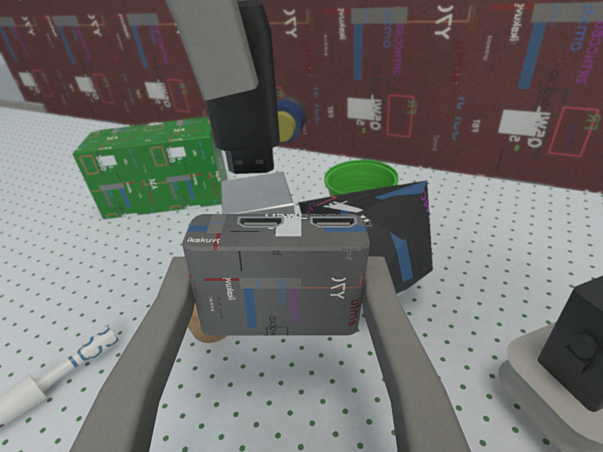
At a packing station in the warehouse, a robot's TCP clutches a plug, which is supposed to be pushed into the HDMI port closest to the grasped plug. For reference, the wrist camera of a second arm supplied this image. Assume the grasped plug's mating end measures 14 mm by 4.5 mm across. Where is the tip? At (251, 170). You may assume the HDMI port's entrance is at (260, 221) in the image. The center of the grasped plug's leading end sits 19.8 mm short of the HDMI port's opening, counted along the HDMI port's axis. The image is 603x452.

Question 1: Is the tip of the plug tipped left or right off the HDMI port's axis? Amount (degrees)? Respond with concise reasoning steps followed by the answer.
Tip at (251, 170)
20 mm back along its center line: (242, 108)
If it were straight, that would be at (246, 105)
The difference has a component of 3.9 px left
At about 3.65 px/mm, that's 3.9 / 3.65 = 1.1 mm
Its rear end leans asin(1.1 / 20) = 3° that way, so its tip points right
So: right, 3 degrees

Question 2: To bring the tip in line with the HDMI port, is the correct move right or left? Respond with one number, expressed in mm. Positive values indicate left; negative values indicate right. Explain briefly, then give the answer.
Tip at (251, 170), HDMI port at (260, 221)
Gap along the axis ≈ 19.8 mm
Pushed straight in, it lands at (255, 222)
Its miss has a component of 4.8 px left
Scale that way ≈ 2.96 px/mm
Offset = 4.8 / 2.96 = 1.6 mm
So: -1.6

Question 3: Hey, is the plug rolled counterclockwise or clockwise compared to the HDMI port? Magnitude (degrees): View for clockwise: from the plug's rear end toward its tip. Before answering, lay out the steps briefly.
Across its tip, its midline runs from (228, 170) to (274, 169)
Matched to the HDMI port, that would run from (228, 170) to (274, 169)
So it's rolled about 0°
So: 0 degrees

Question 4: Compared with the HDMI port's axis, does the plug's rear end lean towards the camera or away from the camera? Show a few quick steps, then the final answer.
Tip at (251, 170)
20 mm back along its center line: (242, 108)
If it were straight, that would be at (246, 105)
The difference has a component of 2.6 px towards the camera
At about 1.17 px/mm, that's 2.6 / 1.17 = 2.2 mm
Its rear end leans asin(2.2 / 20) = 6° that way, so its tip points away from the camera
So: towards

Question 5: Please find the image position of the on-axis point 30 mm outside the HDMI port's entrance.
(254, 138)

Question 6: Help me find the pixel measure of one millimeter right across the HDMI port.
3.0

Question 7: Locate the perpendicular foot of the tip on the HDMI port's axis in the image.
(256, 169)

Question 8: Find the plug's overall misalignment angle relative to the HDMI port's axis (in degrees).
7 degrees
